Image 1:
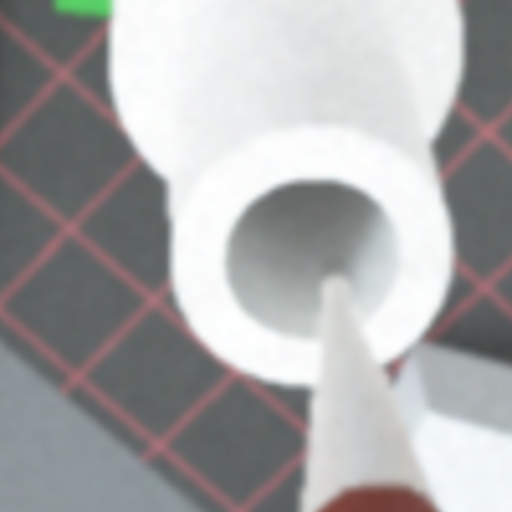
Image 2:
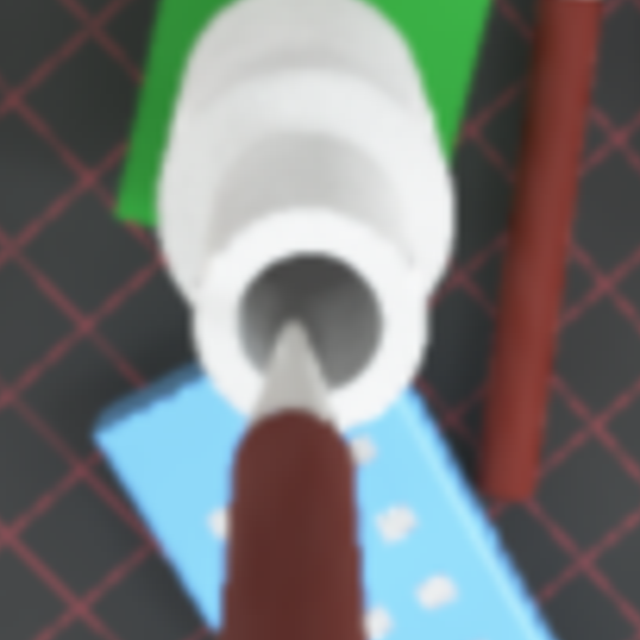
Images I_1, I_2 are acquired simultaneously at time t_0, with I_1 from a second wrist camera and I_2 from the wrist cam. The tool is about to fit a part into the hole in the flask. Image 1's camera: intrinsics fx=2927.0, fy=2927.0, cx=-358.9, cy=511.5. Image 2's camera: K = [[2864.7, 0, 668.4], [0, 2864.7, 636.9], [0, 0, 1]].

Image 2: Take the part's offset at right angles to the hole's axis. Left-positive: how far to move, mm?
-1 mm
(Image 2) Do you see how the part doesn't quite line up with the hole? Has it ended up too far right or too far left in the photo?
It's ended up too far left.
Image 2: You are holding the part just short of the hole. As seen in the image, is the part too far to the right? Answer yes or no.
No
